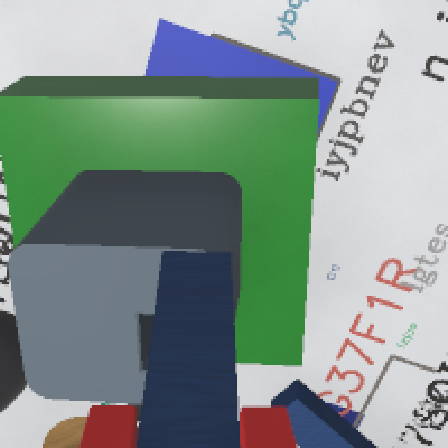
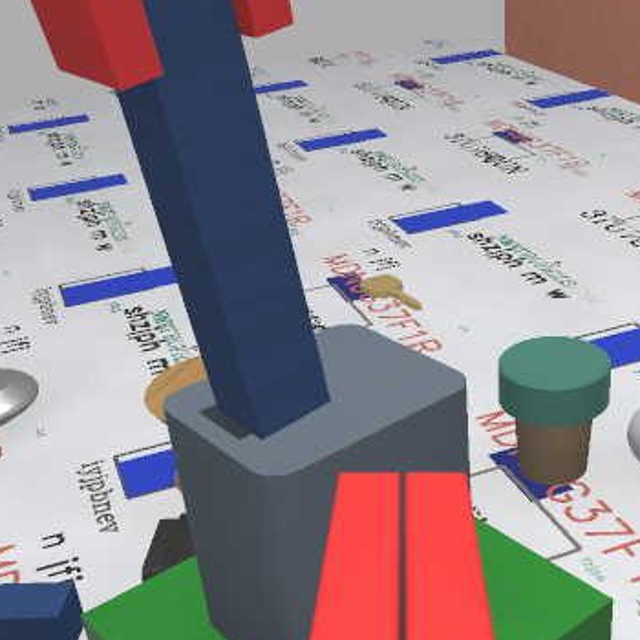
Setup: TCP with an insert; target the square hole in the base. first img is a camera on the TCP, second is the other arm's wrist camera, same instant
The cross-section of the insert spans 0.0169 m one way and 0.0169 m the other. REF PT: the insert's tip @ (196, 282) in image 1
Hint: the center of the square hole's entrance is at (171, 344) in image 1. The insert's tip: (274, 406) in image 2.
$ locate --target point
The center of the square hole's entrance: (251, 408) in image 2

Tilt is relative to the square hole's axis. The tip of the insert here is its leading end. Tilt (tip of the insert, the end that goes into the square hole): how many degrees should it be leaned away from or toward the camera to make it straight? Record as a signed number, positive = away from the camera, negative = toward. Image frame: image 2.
-2°
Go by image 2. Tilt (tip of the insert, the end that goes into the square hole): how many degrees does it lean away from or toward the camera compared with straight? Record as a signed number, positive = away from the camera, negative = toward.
2°
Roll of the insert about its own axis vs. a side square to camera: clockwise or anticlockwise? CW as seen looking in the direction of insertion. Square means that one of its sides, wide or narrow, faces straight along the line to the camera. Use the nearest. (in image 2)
anticlockwise
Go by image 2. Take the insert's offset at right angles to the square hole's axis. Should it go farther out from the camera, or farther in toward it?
Farther out from the camera, 28 mm.
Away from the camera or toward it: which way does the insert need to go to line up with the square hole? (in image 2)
away
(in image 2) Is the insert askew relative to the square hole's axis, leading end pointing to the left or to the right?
right
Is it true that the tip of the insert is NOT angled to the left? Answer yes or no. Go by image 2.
yes
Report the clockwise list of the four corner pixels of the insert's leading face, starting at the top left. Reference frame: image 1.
(162, 251), (231, 251), (229, 312), (163, 311)
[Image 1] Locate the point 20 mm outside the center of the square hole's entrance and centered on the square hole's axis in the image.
(160, 381)
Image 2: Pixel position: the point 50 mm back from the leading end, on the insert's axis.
(207, 172)
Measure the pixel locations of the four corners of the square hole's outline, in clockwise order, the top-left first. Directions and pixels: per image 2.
(197, 409), (262, 381), (306, 407), (240, 437)
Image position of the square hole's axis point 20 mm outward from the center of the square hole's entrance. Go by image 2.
(238, 331)
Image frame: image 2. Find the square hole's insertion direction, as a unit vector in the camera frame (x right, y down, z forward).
[0.07, 0.85, 0.53]
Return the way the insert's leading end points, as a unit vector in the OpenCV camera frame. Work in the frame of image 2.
[0.17, 0.81, 0.56]
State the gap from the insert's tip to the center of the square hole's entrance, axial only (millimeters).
15 mm
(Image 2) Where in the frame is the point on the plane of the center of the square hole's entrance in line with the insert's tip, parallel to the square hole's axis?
(283, 469)
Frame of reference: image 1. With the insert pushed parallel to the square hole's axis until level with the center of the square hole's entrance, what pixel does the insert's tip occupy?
(203, 258)
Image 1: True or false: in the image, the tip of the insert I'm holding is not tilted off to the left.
False
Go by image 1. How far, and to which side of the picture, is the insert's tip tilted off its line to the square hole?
6° to the left
